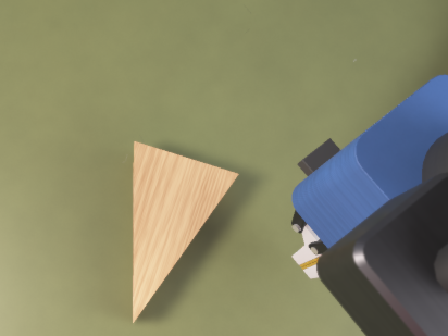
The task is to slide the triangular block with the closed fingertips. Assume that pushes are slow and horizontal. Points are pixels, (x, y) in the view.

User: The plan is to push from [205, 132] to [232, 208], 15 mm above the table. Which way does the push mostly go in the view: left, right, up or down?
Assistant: down

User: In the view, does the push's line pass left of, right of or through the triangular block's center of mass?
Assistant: Right of it

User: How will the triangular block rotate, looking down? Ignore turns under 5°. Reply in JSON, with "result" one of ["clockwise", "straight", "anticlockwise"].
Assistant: {"result": "clockwise"}
